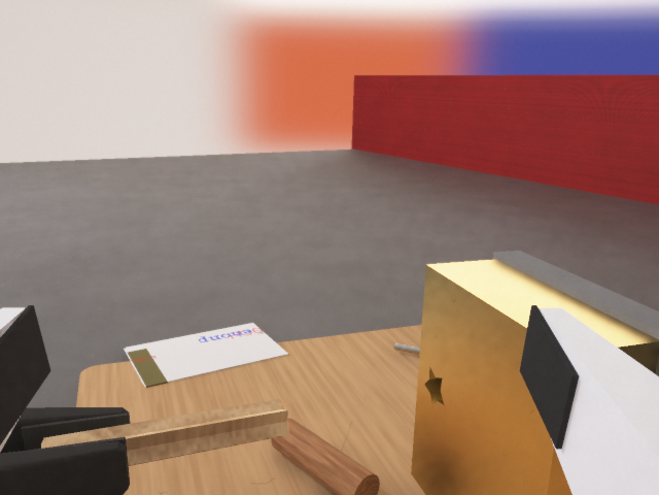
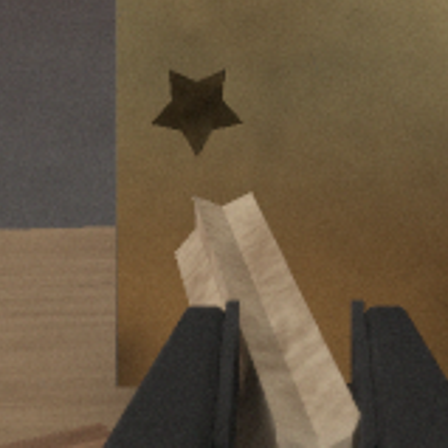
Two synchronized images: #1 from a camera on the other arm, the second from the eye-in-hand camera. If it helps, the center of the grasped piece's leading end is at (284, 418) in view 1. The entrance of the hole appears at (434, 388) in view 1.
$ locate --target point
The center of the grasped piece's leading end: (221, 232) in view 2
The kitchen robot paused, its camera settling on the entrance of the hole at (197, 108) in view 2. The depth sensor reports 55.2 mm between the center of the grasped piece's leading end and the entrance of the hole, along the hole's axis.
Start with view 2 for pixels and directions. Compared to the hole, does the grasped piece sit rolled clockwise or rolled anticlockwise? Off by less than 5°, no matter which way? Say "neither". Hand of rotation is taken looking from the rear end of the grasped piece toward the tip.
neither
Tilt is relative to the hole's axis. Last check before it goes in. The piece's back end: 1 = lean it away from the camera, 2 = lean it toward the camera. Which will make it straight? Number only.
1
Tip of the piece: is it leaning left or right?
Left.
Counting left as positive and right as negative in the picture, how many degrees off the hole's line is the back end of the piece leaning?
-7°
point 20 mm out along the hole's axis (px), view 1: (382, 395)
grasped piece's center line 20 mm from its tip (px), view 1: (222, 429)
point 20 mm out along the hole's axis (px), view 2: (194, 146)
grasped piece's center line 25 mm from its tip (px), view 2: (248, 301)
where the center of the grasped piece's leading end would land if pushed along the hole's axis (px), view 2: (222, 111)
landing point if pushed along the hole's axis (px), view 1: (439, 395)
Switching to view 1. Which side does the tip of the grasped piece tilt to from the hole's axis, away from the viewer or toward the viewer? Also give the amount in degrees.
7° away
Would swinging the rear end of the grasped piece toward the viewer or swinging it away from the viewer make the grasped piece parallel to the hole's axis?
away
